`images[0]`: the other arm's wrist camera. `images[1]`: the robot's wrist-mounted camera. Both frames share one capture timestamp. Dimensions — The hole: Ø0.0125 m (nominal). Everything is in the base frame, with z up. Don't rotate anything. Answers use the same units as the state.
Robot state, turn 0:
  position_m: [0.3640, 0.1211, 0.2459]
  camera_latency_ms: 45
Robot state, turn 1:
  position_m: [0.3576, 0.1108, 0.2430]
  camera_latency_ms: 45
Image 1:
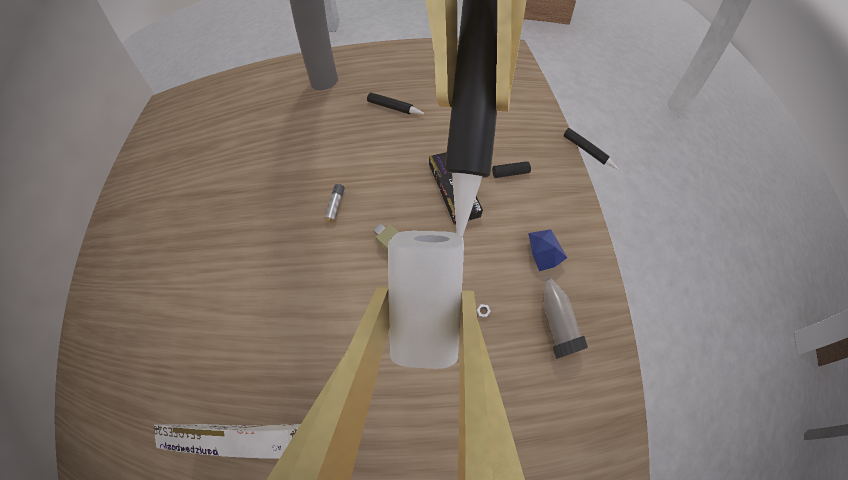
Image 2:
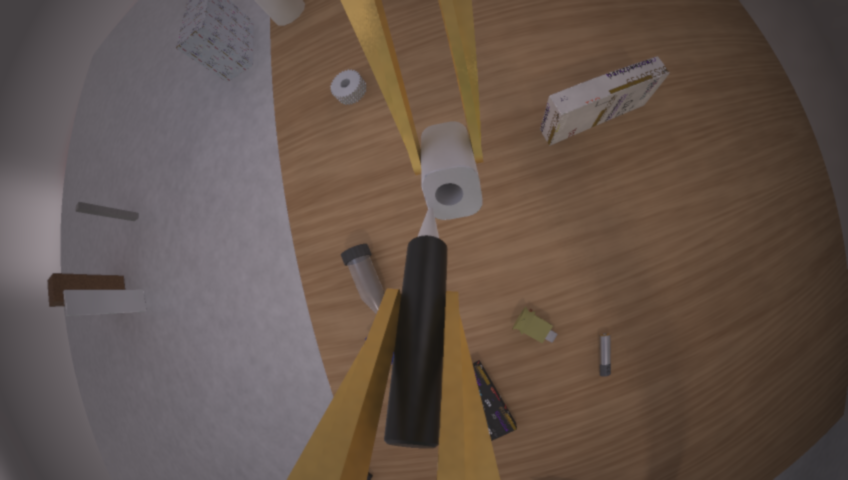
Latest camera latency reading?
45 ms
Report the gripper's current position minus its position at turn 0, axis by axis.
[-0.0064, -0.0103, -0.0029]
